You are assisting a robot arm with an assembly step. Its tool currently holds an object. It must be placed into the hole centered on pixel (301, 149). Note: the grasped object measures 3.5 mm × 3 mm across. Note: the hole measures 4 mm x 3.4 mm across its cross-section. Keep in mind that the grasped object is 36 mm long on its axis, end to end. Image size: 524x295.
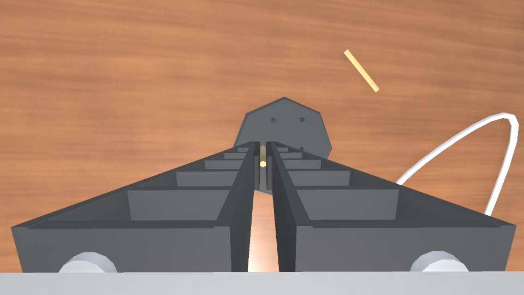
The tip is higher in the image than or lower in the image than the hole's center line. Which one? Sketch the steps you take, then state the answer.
Tip at [262, 148], hole at [301, 149]
Gap along the axis ≈ 4.9 mm
Pushed straight in, it lands at [261, 146]
Its miss has a component of 3.9 px toward the top of the picture
Scale that way ≈ 1.48 px/mm
Offset = 3.9 / 1.48 = 2.6 mm
Final answer: Higher
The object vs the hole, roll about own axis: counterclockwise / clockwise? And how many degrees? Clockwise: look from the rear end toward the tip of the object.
Hard to tell from this view: somewhere between 18° clockwise and 30° counterclockwise. A closer look or another angle would help.
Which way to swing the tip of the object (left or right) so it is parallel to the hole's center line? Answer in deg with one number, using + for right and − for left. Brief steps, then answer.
Tip at [262, 148]
30 mm back along its center line: [262, 160]
If it were straight, that would be at [273, 159]
The difference has a component of 10.4 px left
At about 1.95 px/mm, that's 10.4 / 1.95 = 5.3 mm
Its rear end leans asin(5.3 / 30) = 10° that way, so its tip points right
Final answer: -10
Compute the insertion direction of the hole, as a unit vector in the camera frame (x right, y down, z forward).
[-0.18, -0.20, 0.96]
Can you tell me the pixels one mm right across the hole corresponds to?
1.4
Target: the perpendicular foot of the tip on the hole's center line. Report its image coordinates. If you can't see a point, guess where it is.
[303, 150]
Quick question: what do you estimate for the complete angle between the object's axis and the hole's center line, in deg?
10
